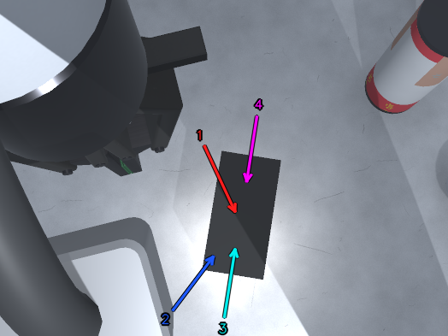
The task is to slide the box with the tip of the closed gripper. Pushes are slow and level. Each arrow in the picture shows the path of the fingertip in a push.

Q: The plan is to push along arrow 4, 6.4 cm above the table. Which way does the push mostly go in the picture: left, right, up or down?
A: down

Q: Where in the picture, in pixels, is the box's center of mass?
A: (240, 219)

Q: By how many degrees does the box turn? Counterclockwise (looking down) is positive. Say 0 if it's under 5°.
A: 0
